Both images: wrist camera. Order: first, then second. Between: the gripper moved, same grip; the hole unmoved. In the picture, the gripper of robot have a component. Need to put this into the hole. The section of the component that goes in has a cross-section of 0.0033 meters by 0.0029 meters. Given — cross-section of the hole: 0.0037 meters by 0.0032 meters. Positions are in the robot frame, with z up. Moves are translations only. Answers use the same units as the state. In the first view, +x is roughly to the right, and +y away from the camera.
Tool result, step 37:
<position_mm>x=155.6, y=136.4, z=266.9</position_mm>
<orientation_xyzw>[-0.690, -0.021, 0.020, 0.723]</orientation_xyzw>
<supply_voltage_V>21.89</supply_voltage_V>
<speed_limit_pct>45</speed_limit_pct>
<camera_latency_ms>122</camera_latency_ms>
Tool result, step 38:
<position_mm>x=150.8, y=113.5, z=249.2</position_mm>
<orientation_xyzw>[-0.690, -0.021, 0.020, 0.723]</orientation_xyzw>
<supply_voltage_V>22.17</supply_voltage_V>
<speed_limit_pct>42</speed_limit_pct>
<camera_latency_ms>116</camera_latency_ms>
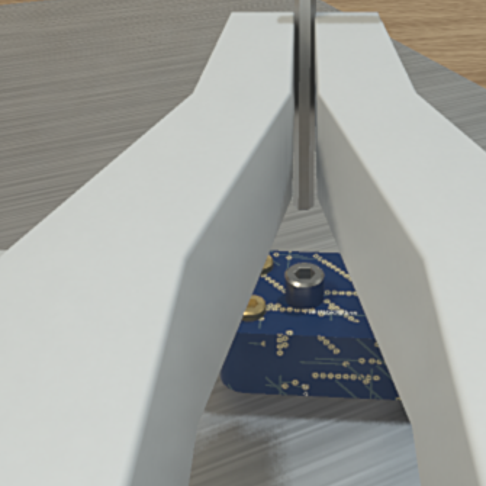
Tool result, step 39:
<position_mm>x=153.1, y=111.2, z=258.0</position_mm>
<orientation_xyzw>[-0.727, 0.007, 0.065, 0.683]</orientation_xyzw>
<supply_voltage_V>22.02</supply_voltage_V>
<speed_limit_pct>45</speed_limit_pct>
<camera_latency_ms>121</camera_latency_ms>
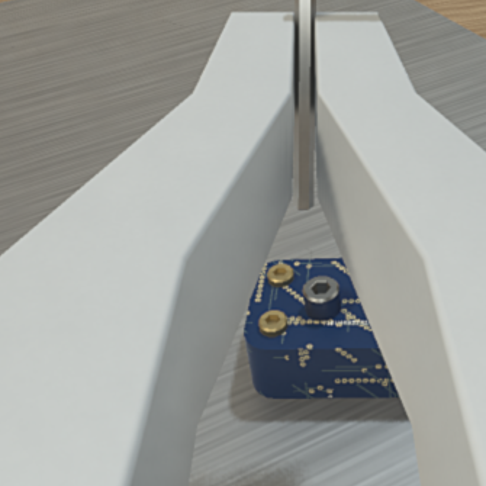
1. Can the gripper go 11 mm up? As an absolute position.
x=153.1, y=111.2, z=269.0
